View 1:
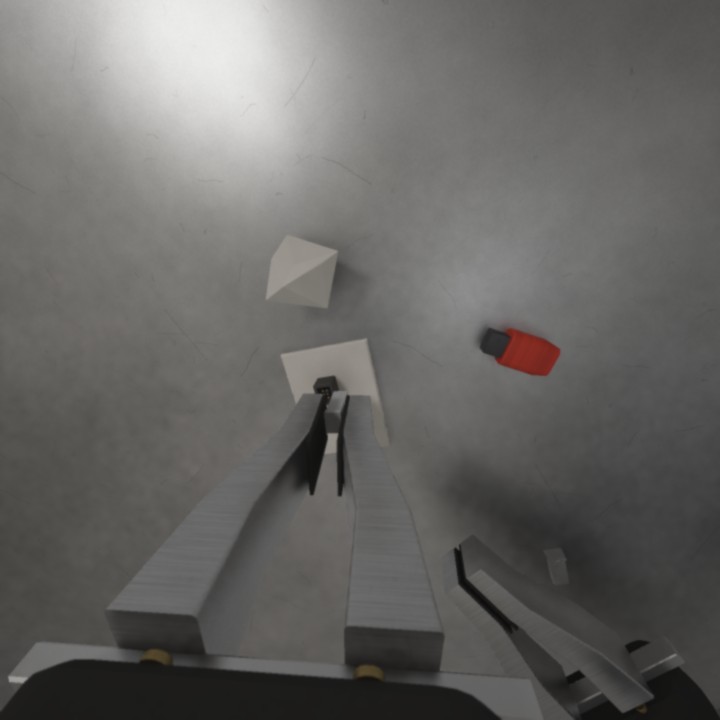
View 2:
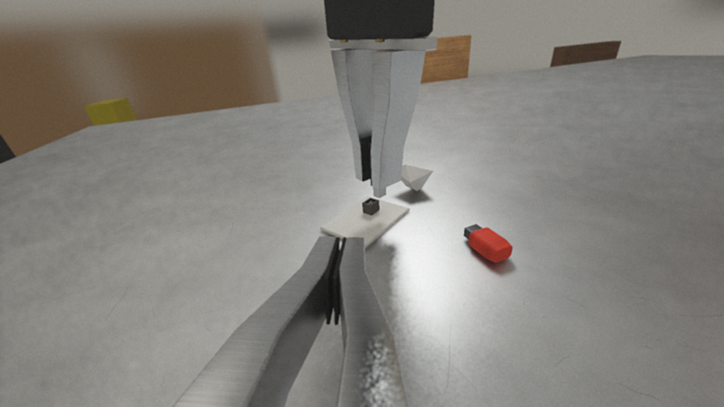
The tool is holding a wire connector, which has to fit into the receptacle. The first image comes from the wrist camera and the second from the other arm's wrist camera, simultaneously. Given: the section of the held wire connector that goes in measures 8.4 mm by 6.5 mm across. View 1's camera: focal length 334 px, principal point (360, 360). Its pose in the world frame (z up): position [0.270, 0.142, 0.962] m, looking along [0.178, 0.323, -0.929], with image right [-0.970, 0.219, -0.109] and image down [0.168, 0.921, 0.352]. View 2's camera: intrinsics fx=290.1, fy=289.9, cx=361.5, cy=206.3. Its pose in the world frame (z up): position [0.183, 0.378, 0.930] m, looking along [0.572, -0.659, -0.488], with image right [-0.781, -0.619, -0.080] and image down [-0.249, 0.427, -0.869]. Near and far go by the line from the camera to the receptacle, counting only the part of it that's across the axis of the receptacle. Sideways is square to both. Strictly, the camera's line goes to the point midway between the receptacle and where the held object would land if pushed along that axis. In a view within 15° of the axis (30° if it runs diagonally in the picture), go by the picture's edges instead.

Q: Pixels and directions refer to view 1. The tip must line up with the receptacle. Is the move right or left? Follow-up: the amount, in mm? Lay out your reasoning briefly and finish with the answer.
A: Tip at (341, 398), receptacle at (325, 395)
Gap along the axis ≈ 7.7 mm
Pushed straight in, it lands at (344, 391)
Its miss has a component of 16.5 px right
Scale that way ≈ 2.0 px/mm
Offset = 16.5 / 2.0 = 8.2 mm
So: 8.2 mm left
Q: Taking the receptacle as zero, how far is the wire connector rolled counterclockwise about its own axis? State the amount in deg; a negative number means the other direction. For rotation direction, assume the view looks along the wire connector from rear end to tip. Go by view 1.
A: -8
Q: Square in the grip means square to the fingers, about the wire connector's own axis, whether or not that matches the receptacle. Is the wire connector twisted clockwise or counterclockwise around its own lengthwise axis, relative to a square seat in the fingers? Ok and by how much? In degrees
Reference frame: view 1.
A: 5° counterclockwise
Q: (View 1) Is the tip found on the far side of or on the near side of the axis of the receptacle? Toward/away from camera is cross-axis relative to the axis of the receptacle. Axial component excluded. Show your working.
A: View 1: tip at (341, 398), receptacle at (325, 395)
View 2: tip at (380, 195), receptacle at (370, 201)
Let g be the gap along the axis, d the offset away from view 1's camera, and s the offset to the right in view 1
s ≈ 8.3 mm
In view 1 it looks -1.7 mm out along the axis: 0.49 g + 0.87 d - 0.04 s = -1.7
In view 2 it looks 3.9 mm out along the axis: 0.88 g - 0.14 d - 0.45 s = 3.9
Solving: g = 7.7 mm, d = -5.9 mm
So: near side
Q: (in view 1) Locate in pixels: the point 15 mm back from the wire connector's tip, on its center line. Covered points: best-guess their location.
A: (336, 414)
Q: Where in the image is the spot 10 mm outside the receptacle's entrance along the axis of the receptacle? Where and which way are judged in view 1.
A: (320, 404)
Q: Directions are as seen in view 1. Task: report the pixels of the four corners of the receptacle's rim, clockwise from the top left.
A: (316, 388), (329, 386), (333, 401), (320, 403)
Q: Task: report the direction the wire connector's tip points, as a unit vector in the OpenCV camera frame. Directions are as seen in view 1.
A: [0.11, -0.35, 0.93]
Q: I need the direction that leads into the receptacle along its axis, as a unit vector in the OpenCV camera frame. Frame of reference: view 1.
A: [0.11, -0.35, 0.93]
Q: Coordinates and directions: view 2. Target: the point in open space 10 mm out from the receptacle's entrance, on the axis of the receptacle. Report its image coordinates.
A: (369, 190)
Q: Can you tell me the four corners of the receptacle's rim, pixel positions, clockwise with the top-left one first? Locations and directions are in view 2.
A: (364, 202), (370, 198), (376, 200), (370, 204)
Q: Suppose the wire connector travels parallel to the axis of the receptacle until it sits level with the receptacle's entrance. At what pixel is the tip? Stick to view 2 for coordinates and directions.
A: (380, 204)
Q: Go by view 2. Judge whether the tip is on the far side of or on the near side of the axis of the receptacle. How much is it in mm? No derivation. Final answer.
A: 6.0 mm to the near side
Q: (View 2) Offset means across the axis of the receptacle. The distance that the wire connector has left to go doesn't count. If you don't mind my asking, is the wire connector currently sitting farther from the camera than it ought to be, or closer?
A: closer
